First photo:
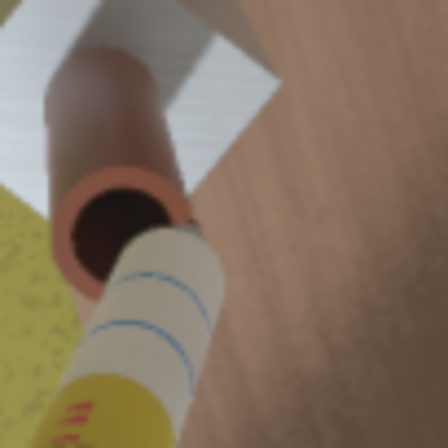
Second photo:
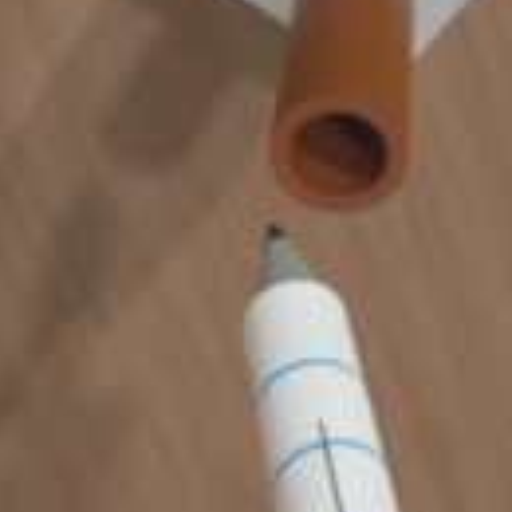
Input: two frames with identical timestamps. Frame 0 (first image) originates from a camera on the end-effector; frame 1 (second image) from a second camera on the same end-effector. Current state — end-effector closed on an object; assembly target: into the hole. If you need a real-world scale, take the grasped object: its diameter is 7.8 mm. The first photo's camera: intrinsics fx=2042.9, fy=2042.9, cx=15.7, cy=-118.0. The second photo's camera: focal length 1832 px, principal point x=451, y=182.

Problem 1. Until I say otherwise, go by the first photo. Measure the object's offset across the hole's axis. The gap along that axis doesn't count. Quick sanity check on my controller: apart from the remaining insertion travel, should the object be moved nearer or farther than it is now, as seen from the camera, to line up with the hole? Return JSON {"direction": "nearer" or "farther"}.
{"direction": "farther"}
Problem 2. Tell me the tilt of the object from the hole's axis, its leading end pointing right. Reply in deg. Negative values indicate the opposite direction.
+12
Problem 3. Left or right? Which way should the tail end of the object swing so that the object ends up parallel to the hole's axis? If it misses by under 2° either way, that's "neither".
Right
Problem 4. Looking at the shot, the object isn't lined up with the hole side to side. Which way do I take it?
Left
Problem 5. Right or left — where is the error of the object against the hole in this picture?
Right
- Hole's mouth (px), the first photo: x=123, y=237
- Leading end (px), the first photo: x=193, y=224
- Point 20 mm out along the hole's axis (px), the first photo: x=137, y=327
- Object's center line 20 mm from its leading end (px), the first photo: x=156, y=315
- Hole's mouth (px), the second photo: x=338, y=155
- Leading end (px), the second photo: x=273, y=227
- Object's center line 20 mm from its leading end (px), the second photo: x=306, y=378
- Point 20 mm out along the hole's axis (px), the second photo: x=323, y=297
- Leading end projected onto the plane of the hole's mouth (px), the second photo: x=279, y=186
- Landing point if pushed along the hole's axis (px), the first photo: x=186, y=200
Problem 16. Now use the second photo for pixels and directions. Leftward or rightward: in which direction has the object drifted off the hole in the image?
Leftward
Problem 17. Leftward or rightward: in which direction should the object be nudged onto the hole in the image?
Rightward
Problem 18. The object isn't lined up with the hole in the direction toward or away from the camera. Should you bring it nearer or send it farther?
Nearer
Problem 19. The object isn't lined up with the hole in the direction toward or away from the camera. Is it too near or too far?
Too far
